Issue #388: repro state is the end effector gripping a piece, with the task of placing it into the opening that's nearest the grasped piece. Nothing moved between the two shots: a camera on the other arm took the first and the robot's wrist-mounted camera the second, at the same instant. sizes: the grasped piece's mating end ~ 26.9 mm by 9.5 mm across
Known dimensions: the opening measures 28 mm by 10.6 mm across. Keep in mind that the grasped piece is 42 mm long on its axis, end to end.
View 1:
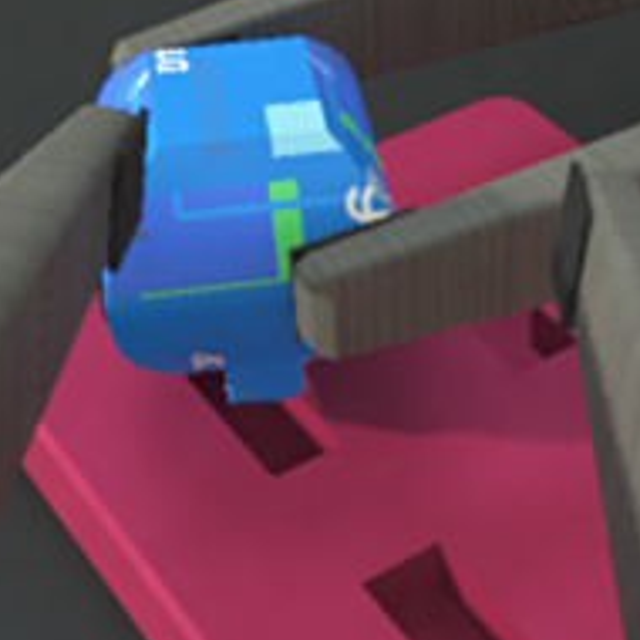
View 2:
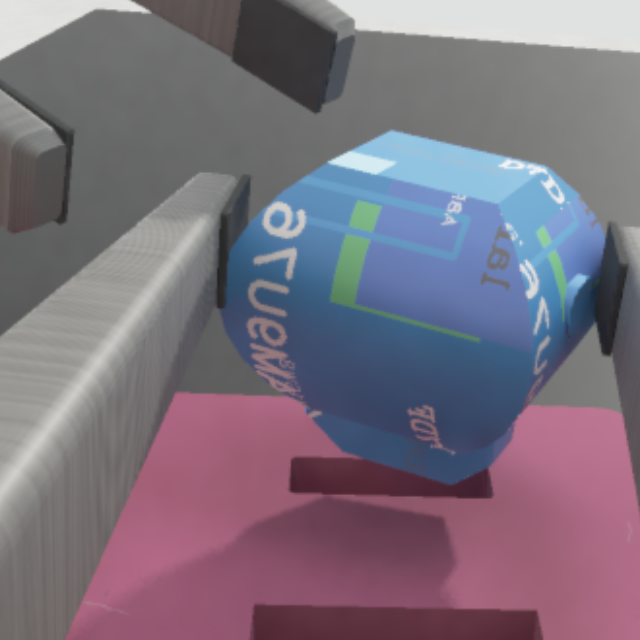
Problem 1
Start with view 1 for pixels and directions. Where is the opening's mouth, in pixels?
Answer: [252, 398]
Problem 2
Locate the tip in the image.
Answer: [260, 362]
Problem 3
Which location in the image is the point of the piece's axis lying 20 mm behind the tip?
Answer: [248, 240]
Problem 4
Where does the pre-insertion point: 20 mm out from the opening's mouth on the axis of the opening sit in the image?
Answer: [241, 285]
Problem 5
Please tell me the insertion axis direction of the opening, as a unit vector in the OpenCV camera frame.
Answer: [0.01, 0.72, 0.69]
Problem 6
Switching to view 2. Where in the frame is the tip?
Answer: [404, 459]
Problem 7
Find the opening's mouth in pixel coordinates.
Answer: [391, 477]
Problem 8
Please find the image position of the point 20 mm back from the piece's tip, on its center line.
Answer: [421, 325]
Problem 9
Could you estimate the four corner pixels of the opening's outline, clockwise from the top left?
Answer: [291, 456], [487, 462], [494, 499], [287, 493]
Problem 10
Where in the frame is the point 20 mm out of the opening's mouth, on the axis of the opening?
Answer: [398, 345]
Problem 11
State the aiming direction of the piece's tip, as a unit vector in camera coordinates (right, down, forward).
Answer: [-0.13, 0.89, 0.43]
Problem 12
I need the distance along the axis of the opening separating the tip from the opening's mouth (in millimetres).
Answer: 4.2
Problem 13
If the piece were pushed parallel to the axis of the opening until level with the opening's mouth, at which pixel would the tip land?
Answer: [402, 485]
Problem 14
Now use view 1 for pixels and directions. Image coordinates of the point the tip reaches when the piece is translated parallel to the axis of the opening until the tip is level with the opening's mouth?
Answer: [262, 384]
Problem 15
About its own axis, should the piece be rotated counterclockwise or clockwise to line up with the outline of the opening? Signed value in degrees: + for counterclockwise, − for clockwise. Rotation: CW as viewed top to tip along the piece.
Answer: 25
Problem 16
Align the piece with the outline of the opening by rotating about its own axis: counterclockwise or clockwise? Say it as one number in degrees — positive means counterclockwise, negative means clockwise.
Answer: 25
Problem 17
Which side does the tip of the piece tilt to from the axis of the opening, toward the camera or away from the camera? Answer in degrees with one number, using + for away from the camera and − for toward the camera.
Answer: -3
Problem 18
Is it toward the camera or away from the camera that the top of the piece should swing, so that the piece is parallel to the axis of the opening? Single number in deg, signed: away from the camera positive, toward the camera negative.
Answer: -3
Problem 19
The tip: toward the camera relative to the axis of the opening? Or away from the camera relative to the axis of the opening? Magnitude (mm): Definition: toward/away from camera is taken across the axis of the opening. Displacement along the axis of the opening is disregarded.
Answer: 2.5 mm away
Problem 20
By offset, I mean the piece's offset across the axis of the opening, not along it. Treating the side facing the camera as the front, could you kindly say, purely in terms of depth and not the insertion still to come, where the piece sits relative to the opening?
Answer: Behind it
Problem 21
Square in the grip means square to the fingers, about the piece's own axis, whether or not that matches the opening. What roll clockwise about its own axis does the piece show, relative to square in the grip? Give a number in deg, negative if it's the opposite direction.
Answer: 20
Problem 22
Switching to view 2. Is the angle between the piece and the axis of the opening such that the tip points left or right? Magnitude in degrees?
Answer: 3° left
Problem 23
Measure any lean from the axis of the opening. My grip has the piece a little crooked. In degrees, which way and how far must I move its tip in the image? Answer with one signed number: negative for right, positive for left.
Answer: -3°
